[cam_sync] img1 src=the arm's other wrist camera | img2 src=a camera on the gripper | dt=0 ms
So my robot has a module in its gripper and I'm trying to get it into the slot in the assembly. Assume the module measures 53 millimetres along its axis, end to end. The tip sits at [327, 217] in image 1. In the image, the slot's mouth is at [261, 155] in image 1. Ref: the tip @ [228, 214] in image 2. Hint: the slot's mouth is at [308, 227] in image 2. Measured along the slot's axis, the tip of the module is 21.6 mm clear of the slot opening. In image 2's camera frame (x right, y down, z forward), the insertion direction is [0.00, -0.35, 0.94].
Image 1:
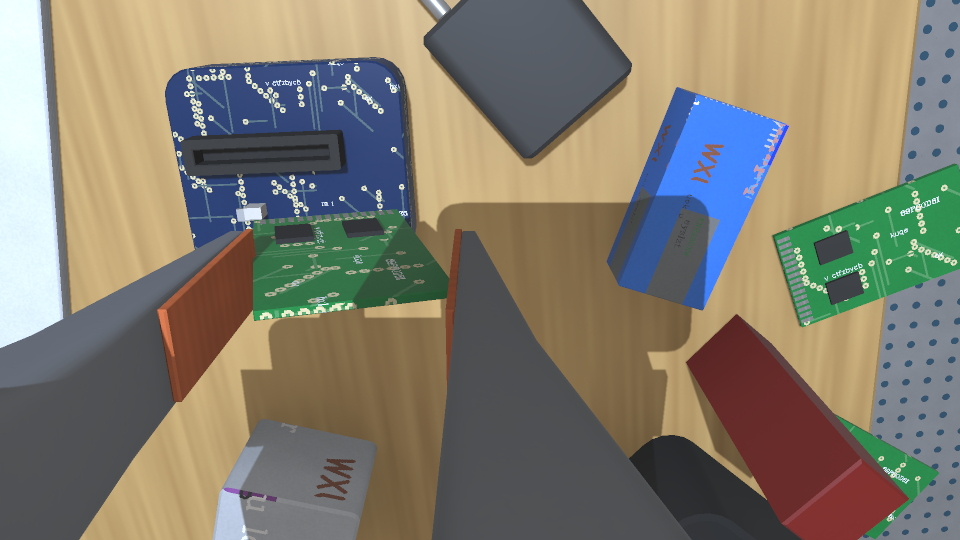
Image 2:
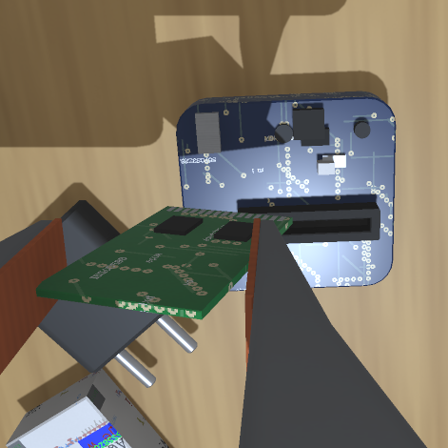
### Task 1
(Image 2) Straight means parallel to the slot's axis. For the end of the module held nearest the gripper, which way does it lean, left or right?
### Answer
left
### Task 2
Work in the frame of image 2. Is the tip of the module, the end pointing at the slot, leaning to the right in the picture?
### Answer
Yes
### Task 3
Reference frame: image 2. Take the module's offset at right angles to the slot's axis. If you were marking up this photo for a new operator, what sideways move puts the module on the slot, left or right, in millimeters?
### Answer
Right, 20.7 mm
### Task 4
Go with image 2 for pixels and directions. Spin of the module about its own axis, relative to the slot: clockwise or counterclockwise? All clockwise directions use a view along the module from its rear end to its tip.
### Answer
clockwise
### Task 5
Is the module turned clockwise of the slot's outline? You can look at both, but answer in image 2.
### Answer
Yes.
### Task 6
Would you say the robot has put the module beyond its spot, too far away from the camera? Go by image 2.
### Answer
No
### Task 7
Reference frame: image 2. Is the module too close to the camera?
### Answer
Yes.
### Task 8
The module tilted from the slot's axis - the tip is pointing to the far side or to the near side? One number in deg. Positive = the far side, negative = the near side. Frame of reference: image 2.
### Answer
-1.1
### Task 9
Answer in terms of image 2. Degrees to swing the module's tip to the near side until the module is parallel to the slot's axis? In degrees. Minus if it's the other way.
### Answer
-1.1
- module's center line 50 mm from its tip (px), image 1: [356, 296]
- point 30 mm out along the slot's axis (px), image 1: [218, 182]
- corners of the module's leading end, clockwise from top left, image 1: [253, 220], [396, 208], [397, 215], [254, 227]
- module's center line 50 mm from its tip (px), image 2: [123, 295]
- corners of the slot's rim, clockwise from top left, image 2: [246, 223], [370, 218], [370, 231], [247, 236]
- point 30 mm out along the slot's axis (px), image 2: [314, 266]
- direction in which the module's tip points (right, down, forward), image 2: [0.30, -0.34, 0.89]
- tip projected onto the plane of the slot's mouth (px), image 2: [234, 191]
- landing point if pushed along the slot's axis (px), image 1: [344, 194]
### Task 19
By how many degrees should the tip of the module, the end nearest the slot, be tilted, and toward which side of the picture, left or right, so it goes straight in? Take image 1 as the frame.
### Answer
17.2° to the right
